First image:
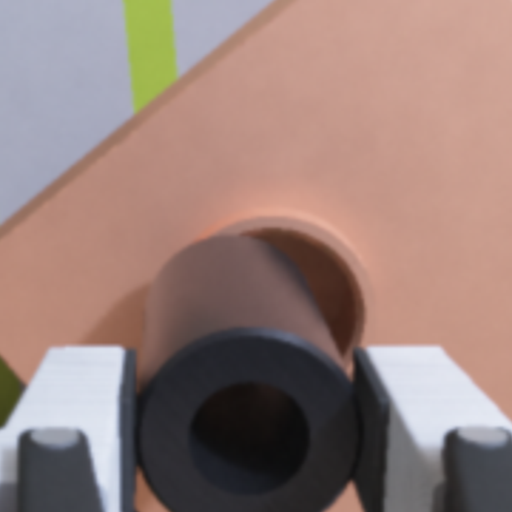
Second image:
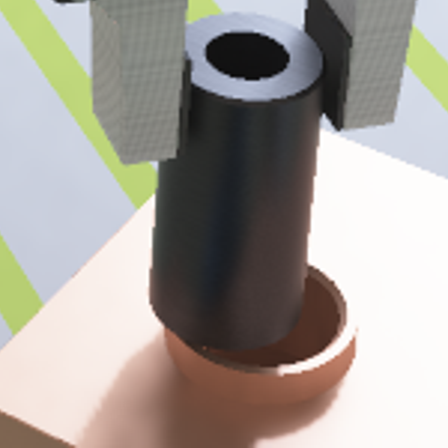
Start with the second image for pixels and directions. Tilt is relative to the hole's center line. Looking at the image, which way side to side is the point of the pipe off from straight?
Left
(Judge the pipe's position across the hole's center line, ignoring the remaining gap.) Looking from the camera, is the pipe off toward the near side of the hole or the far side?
Near side
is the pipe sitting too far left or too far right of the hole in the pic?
too far left
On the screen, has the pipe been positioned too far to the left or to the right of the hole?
It has been positioned too far to the left.
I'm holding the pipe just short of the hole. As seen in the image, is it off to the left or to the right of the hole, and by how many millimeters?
To the left, 6.6 mm
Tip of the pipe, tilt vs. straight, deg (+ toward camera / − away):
2°
